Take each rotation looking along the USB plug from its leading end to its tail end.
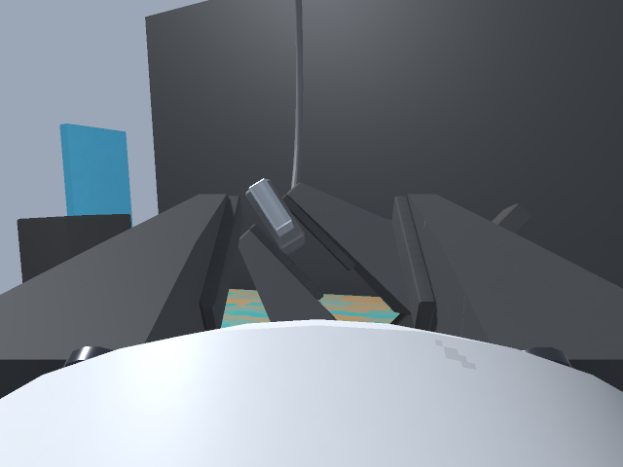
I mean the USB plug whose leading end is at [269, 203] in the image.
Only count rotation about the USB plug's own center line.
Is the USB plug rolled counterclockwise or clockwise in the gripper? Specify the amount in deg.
12° clockwise
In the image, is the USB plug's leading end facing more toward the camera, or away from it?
toward
